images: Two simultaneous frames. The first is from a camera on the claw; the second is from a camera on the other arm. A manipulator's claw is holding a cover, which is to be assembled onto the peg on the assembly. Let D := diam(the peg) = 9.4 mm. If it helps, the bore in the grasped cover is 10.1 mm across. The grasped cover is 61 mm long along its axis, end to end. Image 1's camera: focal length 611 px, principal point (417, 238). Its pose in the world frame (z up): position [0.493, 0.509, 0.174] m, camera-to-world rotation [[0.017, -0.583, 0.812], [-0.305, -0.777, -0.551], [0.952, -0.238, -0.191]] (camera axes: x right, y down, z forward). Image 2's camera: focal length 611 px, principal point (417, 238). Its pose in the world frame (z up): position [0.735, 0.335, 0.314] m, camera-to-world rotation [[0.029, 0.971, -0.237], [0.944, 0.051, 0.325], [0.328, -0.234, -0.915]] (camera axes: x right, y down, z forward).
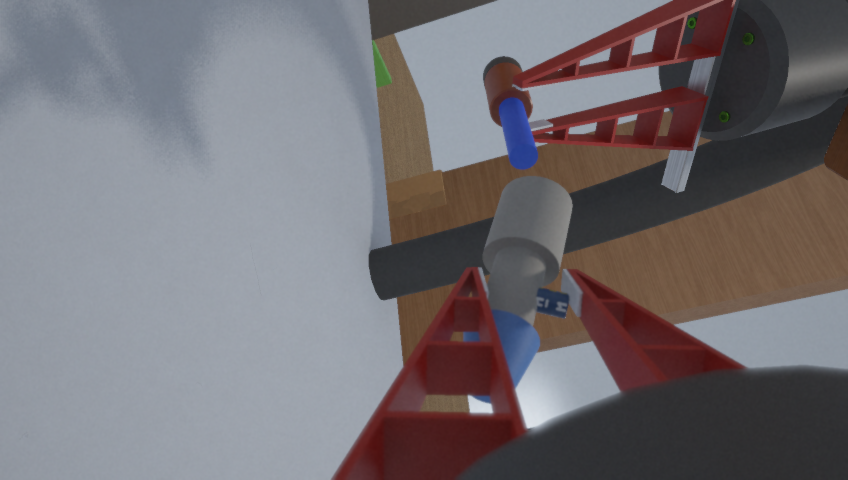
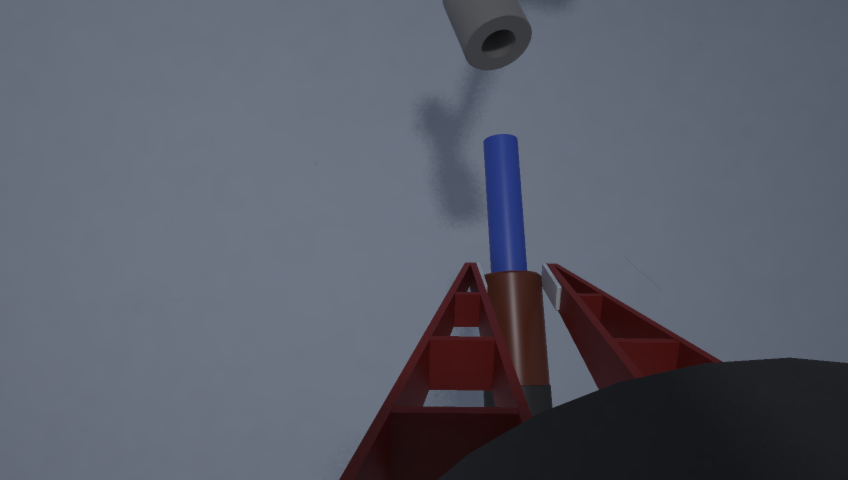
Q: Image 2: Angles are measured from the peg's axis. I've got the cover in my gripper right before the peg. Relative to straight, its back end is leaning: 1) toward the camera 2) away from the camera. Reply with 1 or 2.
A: 2
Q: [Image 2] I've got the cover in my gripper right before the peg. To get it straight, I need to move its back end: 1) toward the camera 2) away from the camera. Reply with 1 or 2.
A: 1
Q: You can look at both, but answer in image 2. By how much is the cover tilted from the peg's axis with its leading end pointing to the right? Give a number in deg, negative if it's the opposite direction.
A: 15.6
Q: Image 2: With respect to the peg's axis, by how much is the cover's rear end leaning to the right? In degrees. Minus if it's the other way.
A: -15.6
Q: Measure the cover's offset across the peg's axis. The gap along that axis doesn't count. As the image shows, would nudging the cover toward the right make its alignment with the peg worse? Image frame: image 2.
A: Yes
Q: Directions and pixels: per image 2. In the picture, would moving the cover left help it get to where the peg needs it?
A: Yes
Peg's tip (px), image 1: (523, 156)
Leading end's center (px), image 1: (536, 202)
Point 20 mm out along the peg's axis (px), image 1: (531, 188)
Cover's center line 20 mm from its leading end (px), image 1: (522, 254)
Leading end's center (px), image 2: (498, 44)
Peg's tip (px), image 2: (500, 140)
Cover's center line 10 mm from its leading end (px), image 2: (487, 21)
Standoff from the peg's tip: 29.7 mm
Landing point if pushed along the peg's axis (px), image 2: (505, 141)
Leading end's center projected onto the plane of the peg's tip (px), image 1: (523, 153)
